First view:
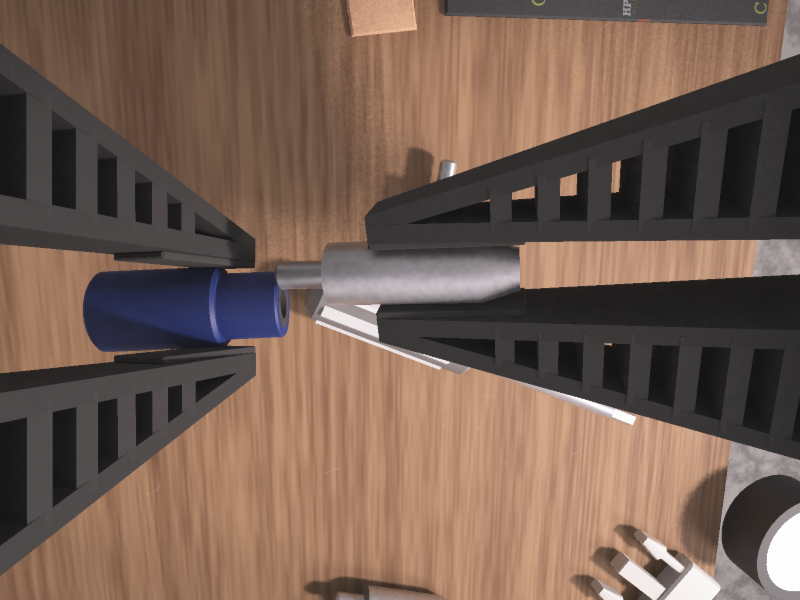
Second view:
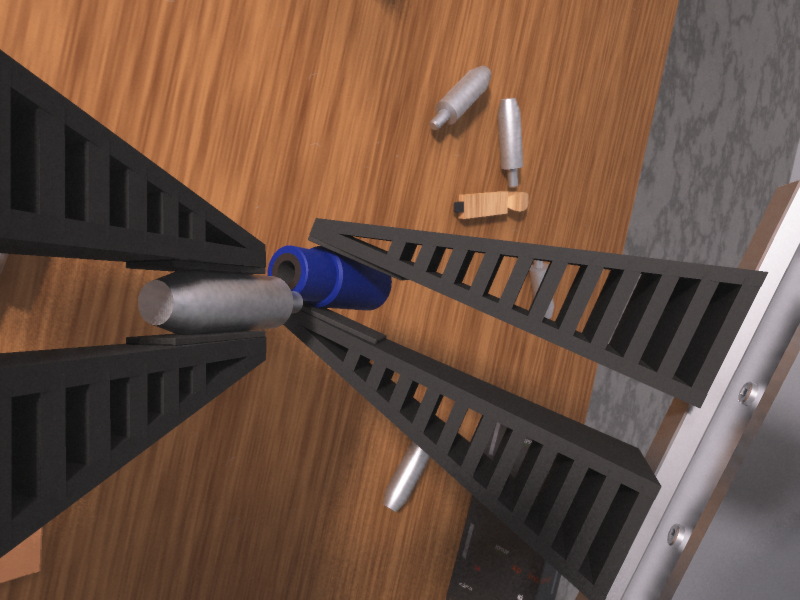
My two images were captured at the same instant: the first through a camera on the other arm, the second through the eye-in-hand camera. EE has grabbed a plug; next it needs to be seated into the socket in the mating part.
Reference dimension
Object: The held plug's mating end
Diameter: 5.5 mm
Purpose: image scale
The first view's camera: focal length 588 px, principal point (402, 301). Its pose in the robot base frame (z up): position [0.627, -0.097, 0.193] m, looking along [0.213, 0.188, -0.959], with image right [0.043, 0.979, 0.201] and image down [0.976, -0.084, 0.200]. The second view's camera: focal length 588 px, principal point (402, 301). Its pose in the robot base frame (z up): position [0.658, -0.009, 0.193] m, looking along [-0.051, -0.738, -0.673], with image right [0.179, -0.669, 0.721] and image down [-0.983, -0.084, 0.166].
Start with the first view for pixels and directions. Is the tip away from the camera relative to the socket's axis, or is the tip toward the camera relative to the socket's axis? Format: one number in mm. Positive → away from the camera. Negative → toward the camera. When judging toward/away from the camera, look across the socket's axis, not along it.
-6.2
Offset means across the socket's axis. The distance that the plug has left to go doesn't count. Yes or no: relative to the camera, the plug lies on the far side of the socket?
No
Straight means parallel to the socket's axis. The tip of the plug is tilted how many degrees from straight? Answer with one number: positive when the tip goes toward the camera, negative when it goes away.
-11.1°
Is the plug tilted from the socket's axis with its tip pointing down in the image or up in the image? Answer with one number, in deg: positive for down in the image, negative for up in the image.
-1.1
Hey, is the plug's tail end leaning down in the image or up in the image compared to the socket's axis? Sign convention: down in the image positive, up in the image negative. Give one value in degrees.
1.1
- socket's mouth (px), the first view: (283, 304)
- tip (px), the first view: (278, 275)
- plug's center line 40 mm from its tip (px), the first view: (481, 269)
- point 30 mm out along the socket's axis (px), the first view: (426, 297)
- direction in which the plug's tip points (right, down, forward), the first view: [-0.98, 0.02, 0.19]
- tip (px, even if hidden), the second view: (295, 302)
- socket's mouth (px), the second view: (286, 272)
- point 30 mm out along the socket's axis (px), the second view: (188, 258)
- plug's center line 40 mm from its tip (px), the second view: (183, 302)
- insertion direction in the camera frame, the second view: [0.52, 0.05, 0.85]
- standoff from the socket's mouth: 0.5 mm
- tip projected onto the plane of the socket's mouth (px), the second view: (296, 302)
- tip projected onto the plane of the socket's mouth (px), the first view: (275, 275)
